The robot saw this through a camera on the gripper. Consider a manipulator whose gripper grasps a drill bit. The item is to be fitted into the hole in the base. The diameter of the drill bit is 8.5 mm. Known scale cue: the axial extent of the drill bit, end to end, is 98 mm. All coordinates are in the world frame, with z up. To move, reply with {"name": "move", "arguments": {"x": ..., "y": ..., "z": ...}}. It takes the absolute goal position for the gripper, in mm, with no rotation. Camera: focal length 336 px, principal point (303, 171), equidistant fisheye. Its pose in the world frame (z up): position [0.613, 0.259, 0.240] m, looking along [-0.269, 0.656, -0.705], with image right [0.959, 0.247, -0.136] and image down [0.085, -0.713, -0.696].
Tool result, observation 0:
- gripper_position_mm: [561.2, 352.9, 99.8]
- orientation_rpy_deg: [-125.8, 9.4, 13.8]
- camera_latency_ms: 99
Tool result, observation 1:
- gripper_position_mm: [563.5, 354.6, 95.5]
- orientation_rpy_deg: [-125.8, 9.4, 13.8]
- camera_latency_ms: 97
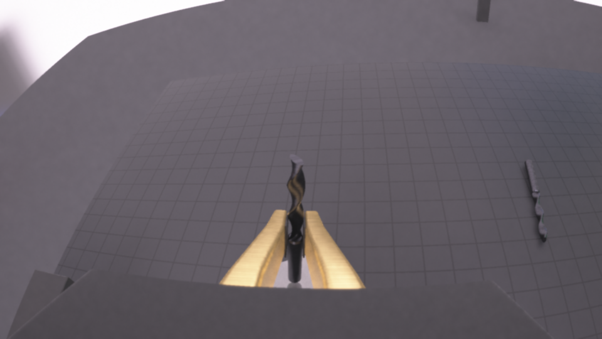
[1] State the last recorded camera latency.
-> 97 ms
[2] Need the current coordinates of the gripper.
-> [563.5, 354.6, 95.5]
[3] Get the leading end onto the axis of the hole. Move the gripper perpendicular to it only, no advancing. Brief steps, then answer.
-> Now at [563.5, 354.6, 95.5]
Move by [0.0, 0.2, 0.0]
x: 563.5 + 0.0 = 563.5
y: 354.6 + 0.2 = 354.8
z: 95.5 + 0.0 = 95.5
So: {"name": "move", "arguments": {"x": 563.5, "y": 354.8, "z": 95.5}}
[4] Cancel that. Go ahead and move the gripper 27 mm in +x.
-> {"name": "move", "arguments": {"x": 590.5, "y": 354.6, "z": 95.5}}
